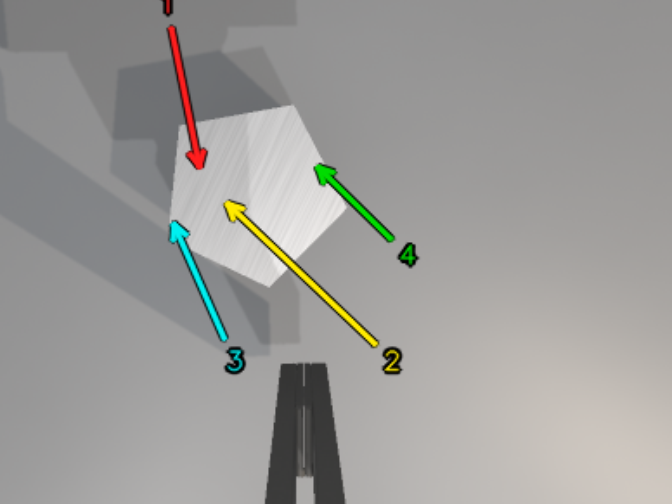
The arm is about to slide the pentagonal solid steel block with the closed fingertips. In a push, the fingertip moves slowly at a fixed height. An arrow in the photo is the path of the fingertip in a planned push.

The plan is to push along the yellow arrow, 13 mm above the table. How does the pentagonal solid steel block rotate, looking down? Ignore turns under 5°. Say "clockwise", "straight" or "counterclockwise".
clockwise
